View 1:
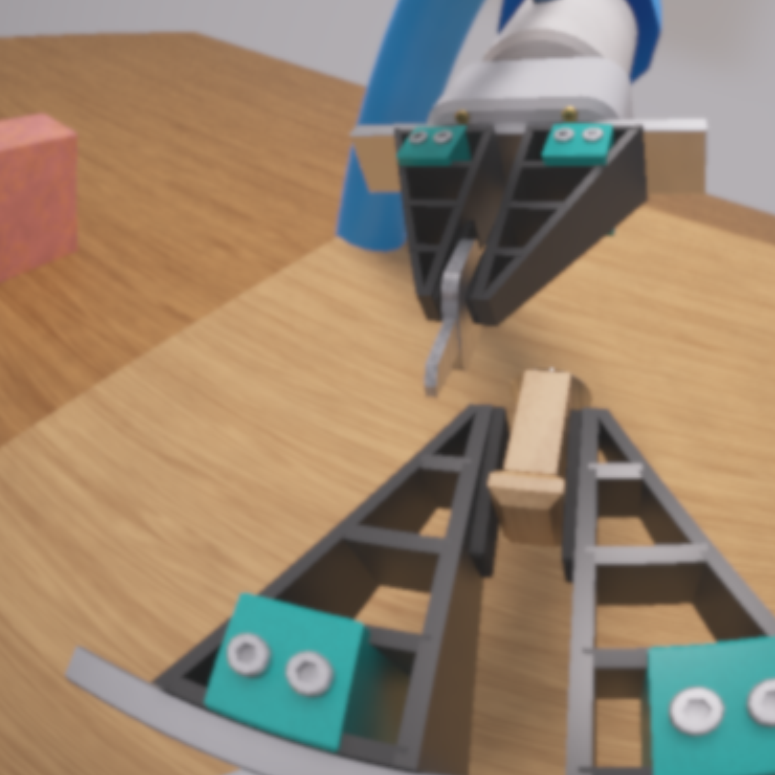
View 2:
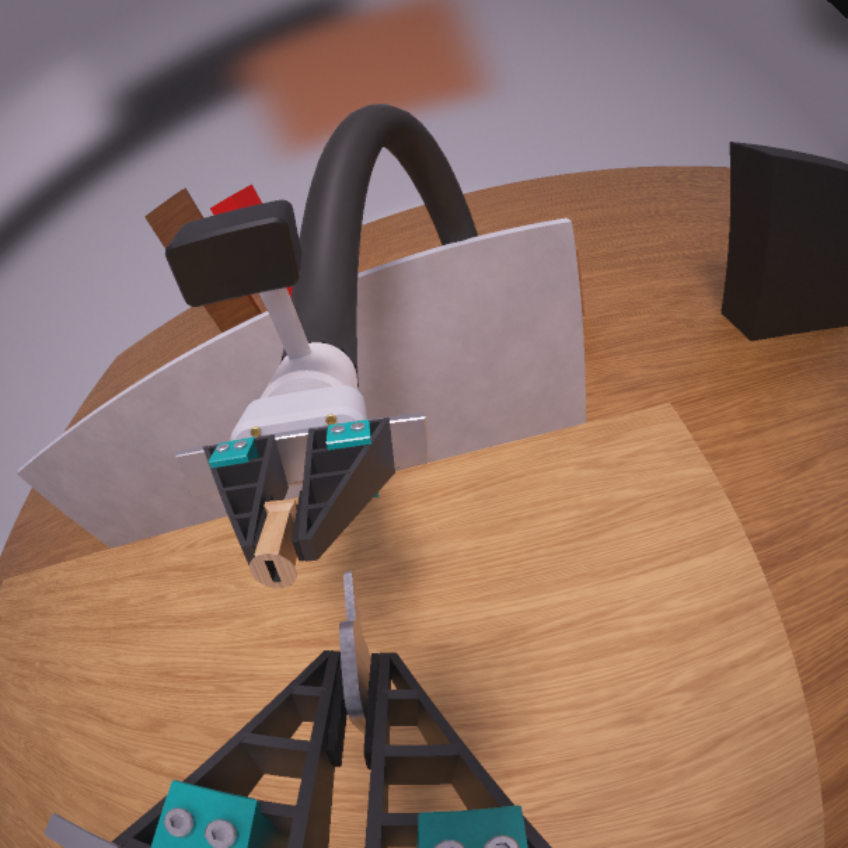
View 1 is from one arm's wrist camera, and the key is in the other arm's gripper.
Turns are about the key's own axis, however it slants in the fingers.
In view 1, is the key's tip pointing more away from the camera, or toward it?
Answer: Toward
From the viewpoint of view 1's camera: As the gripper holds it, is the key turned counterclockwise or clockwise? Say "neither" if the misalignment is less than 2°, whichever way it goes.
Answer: Clockwise
